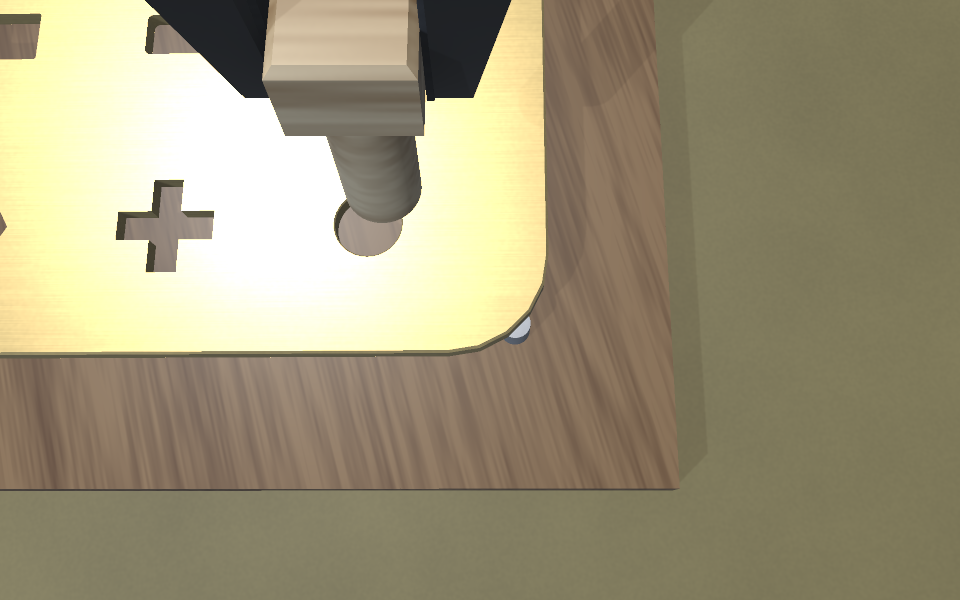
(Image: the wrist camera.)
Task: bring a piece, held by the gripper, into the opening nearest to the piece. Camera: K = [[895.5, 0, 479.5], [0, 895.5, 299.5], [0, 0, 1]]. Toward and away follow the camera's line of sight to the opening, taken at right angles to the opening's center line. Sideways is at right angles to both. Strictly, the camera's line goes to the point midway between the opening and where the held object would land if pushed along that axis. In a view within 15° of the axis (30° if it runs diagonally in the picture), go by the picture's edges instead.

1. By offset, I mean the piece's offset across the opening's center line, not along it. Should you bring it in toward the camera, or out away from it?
Out away from it

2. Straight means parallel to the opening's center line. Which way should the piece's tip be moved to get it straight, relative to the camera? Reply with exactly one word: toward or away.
away

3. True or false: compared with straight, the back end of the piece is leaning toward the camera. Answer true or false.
false

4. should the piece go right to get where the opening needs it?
no

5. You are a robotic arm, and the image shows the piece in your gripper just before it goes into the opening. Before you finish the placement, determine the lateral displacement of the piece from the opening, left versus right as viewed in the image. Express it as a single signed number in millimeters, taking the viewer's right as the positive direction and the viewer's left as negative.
+4.0 mm

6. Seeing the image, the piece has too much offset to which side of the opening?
The right

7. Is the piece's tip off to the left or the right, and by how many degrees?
The left, 3°

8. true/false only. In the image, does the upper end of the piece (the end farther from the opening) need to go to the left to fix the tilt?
true
